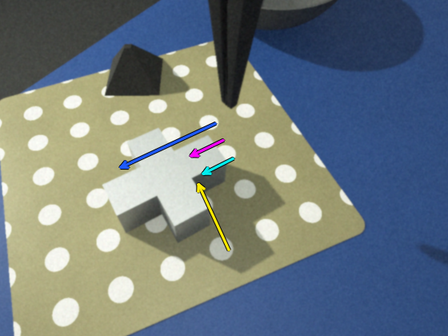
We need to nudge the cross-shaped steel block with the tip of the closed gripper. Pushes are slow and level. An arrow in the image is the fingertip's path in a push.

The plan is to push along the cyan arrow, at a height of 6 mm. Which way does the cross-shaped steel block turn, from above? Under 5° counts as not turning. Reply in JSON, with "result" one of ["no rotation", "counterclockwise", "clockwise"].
{"result": "no rotation"}
